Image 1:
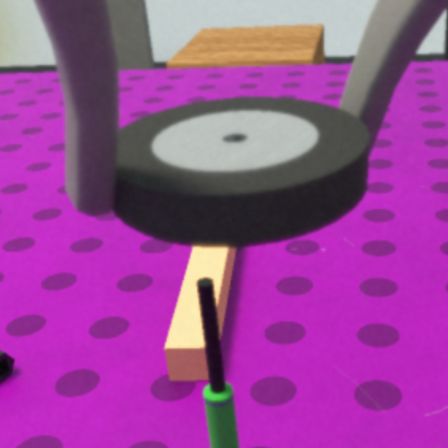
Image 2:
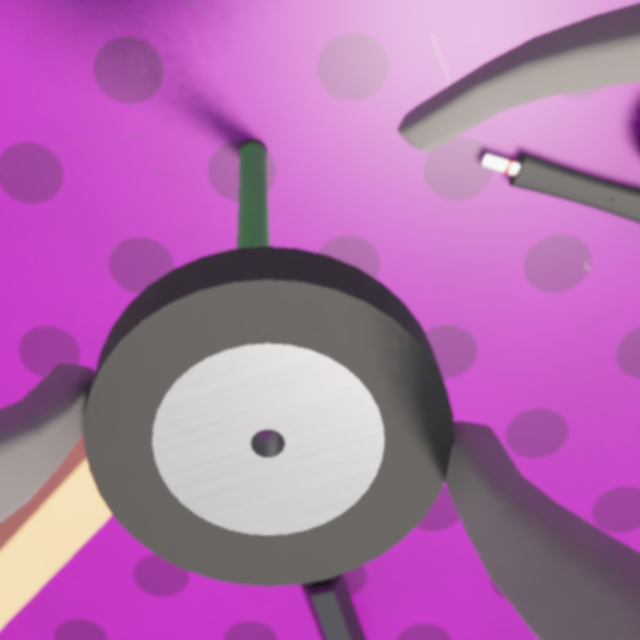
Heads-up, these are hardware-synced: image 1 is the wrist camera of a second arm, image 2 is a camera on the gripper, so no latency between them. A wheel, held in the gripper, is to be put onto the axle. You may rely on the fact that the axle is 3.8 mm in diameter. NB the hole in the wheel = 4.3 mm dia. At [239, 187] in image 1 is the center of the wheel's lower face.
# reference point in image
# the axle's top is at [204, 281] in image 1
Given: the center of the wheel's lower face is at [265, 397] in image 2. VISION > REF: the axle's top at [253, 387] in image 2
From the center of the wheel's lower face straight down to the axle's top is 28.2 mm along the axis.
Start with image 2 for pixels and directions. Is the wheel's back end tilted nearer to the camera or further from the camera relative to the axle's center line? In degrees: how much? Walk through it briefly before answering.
If it were straight, the wheel would be seen about 37° from end-on
It's seen about 36° from end-on
Its back end leans 37 - 36 = 1° nearer to the camera, so its leading end points further from the camera
Final answer: 1° nearer

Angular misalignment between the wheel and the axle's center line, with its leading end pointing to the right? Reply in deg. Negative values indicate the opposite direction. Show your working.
Leading end at [265, 397]
10 mm back along its center line: [268, 448]
If it were straight, that would be at [266, 450]
The difference has a component of 1.2 px to the right
At about 8.33 px/mm, that's 1.2 / 8.33 = 0.1 mm
Its back end leans asin(0.1 / 10) = 1° that way, so its leading end points to the left
Final answer: -1

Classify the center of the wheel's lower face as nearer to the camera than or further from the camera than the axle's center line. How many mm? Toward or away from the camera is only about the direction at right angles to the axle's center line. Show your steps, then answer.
Image 2: leading end at [265, 397], axle at [253, 387]
Image 1: leading end at [239, 187], axle at [204, 281]
Let g be the gap along the axis, d the offset away from image 2's camera, and s the offset to the right in image 2
s ≈ 1.8 mm
In image 2 it looks 1.2 mm out along the axis: 0.6 g + 0.8 d - 0.01 s = 1.2
In image 1 it looks 15.6 mm out along the axis: 0.87 g + 0.43 d - 0.24 s = 15.6
Solving: g = 28.1 mm, d = -19.5 mm
Final answer: 19.5 mm nearer
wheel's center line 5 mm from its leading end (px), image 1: [237, 161]
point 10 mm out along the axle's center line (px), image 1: [199, 240]
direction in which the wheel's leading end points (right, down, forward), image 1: [0.06, 0.83, 0.55]
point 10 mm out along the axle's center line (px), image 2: [253, 427]
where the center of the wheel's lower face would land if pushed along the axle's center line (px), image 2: [263, 285]
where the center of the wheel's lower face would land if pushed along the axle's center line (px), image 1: [250, 321]

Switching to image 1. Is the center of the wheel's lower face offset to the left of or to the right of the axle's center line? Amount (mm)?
8.5 mm right

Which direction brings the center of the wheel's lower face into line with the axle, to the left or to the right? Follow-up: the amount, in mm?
8.5 mm left

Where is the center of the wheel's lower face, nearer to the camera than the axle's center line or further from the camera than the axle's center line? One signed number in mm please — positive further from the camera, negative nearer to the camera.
-17.7

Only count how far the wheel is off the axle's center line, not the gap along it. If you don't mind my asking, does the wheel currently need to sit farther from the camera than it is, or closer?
farther

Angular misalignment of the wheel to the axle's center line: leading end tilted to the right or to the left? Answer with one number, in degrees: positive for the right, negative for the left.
0
